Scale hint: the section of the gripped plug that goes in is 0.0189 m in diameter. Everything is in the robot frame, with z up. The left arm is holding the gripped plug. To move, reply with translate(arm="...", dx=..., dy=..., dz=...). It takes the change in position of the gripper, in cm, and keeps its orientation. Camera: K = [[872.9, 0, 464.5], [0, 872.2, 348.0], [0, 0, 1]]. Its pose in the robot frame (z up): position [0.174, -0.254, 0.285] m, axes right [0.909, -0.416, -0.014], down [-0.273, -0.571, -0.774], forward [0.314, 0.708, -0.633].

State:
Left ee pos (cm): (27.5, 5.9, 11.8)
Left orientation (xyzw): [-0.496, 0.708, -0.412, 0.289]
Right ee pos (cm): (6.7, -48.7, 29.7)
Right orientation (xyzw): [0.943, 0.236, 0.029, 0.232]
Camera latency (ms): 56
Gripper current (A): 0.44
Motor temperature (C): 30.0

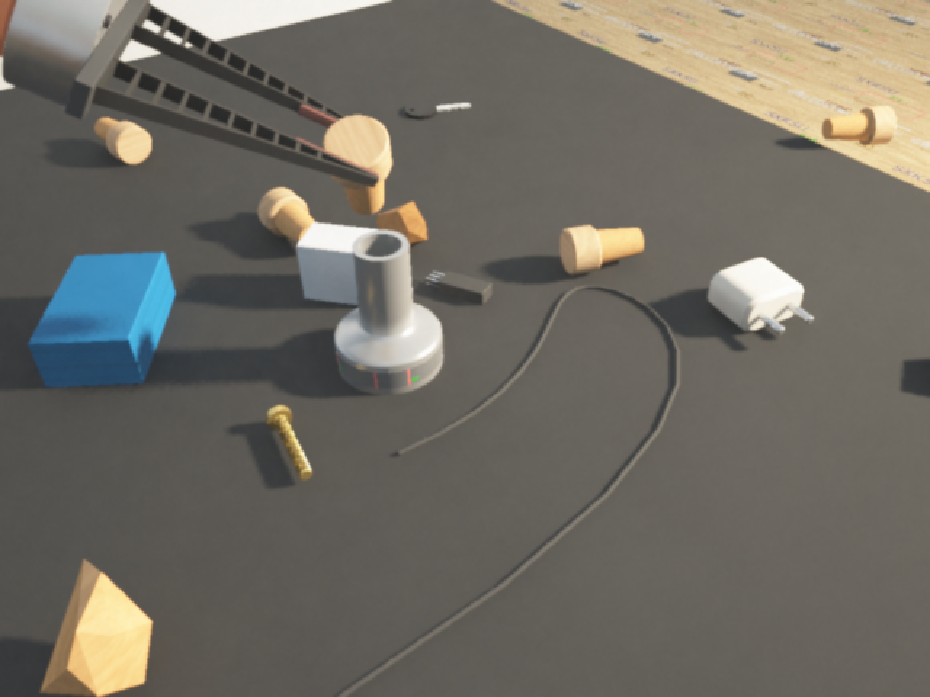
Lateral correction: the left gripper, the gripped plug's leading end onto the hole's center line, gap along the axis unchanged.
translate(arm="left", dx=0.3, dy=-0.4, dz=0.0)
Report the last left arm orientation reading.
[-0.496, 0.708, -0.412, 0.289]
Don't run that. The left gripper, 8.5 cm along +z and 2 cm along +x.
translate(arm="left", dx=2.0, dy=0.0, dz=8.5)
